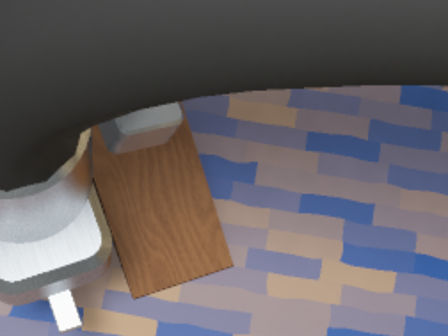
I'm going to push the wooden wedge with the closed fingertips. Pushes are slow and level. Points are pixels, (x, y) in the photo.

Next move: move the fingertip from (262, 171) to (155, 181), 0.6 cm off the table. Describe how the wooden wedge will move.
It slides along with almost no turn.
